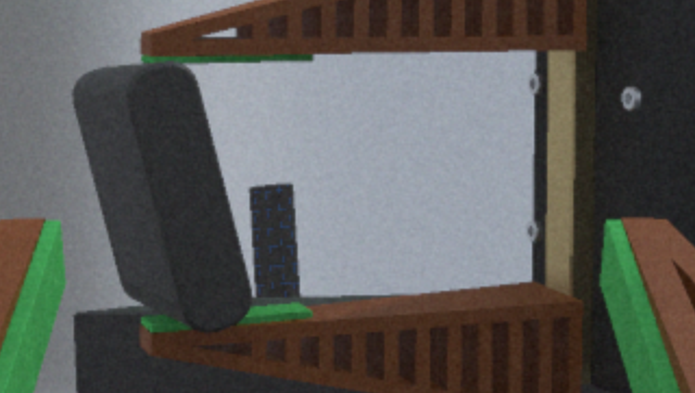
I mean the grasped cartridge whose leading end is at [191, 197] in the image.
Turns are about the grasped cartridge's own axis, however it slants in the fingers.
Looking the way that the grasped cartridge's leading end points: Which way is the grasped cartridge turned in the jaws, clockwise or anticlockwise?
Clockwise
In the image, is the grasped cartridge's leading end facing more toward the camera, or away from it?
Toward
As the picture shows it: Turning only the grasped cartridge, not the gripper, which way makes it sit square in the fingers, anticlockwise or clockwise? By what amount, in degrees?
14 degrees clockwise
